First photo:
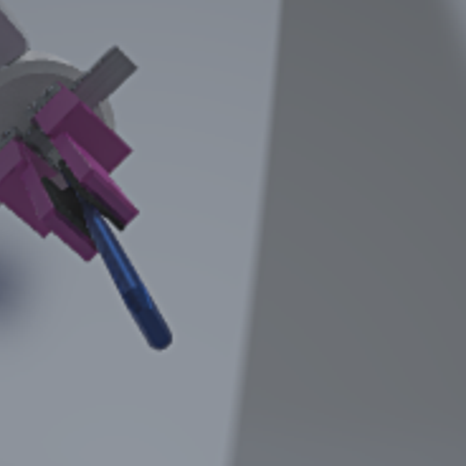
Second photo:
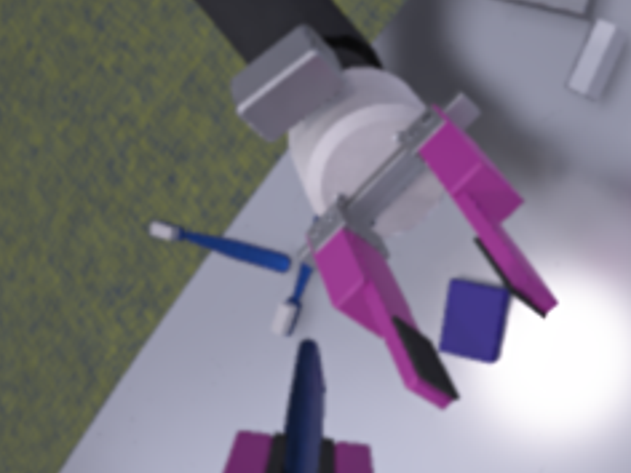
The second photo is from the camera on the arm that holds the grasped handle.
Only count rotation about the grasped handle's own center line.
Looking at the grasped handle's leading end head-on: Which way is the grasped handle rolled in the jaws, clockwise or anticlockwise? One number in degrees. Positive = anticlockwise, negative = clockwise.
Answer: -16
